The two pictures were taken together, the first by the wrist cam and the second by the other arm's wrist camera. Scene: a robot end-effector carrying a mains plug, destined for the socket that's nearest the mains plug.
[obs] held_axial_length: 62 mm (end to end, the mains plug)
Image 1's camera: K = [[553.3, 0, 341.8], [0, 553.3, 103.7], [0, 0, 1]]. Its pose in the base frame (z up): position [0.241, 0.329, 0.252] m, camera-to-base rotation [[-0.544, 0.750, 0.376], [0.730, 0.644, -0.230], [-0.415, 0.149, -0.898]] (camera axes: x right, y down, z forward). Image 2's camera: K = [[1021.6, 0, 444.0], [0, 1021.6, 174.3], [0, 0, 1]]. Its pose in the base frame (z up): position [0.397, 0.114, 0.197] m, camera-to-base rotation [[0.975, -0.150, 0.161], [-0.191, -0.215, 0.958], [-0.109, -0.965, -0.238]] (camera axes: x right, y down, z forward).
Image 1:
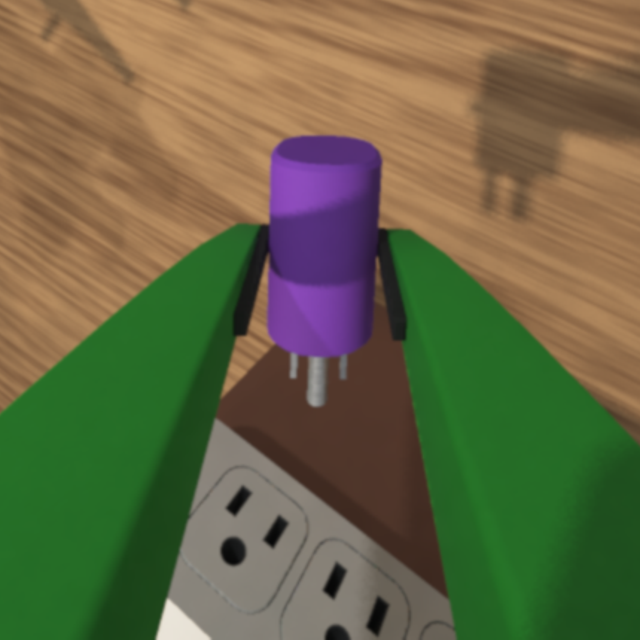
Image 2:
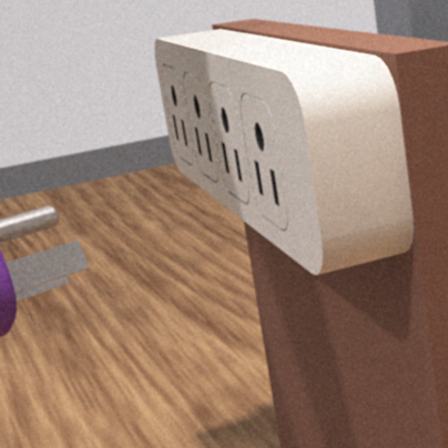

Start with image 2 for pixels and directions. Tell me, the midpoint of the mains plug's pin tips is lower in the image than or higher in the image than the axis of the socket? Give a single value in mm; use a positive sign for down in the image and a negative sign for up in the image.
+8
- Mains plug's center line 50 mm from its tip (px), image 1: (325, 196)
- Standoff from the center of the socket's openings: 46 mm
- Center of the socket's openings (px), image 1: (246, 531)
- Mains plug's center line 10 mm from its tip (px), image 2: (19, 254)
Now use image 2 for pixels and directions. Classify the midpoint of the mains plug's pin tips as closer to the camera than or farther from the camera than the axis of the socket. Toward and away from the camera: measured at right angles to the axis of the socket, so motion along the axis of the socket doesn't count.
Farther
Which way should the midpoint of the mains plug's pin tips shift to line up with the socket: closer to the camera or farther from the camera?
Closer
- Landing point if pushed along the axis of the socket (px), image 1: (265, 506)
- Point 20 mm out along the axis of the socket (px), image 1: (268, 479)
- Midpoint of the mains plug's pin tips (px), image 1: (317, 384)
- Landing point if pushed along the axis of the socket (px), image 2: (268, 196)
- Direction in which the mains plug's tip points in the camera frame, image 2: [0.70, -0.25, 0.67]
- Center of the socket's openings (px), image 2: (263, 161)
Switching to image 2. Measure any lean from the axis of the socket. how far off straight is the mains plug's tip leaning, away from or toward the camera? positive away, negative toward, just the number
+18°
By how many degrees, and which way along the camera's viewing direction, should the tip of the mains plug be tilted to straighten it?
18° toward the camera
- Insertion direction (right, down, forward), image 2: [0.89, -0.20, 0.41]
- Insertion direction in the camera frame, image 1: [-0.33, 0.89, 0.30]
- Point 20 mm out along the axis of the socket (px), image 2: (177, 178)
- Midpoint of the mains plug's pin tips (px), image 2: (64, 240)
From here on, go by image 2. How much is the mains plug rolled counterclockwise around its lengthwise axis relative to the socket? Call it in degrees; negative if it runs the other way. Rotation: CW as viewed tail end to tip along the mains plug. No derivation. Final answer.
+25
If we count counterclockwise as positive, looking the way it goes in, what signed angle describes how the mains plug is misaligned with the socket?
25°
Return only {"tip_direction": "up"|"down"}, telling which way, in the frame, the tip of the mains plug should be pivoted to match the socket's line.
{"tip_direction": "down"}
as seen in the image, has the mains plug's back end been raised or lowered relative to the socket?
it's been lowered.
